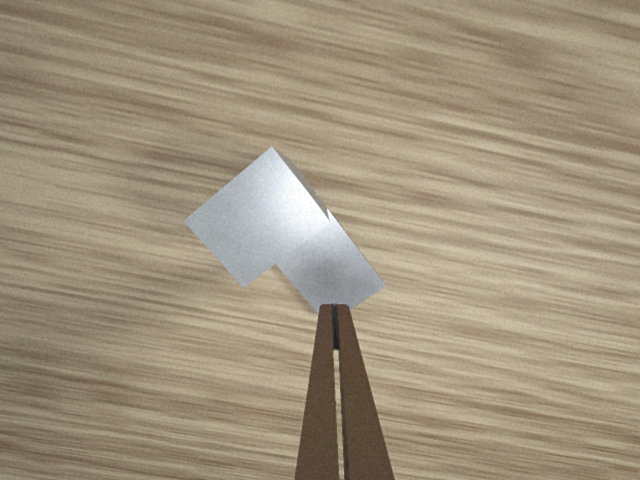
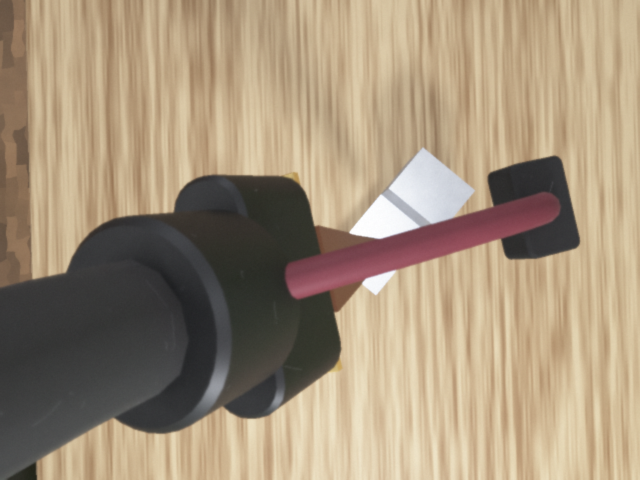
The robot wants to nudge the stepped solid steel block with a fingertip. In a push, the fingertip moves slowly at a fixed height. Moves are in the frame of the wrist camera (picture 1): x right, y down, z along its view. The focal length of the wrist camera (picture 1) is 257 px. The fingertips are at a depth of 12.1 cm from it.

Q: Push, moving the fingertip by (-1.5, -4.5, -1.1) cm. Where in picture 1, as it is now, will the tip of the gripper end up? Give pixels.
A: (301, 209)

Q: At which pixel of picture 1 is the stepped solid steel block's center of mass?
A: (288, 228)

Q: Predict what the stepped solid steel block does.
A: It slides, and turns counterclockwise by about 15° (seen from above).

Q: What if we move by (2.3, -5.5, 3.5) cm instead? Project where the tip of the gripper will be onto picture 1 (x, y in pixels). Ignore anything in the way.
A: (368, 201)

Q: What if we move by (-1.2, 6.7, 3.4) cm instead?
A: (310, 404)
